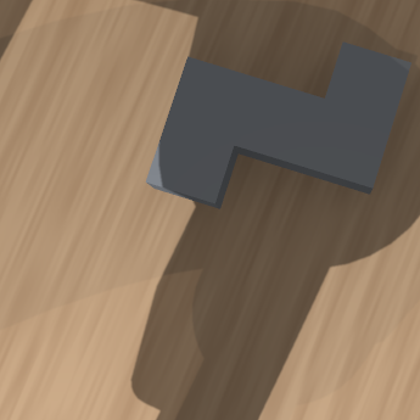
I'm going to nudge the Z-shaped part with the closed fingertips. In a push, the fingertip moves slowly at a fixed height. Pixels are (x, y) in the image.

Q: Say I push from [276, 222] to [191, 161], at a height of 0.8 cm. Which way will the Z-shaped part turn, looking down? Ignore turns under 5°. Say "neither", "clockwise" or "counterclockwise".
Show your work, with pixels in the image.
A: In the image, it goes mostly left.
The center of mass is at [280, 126].
The push's line passes below the center of mass.
Pushing left, below the center of mass, turns it clockwise.
Answer: clockwise
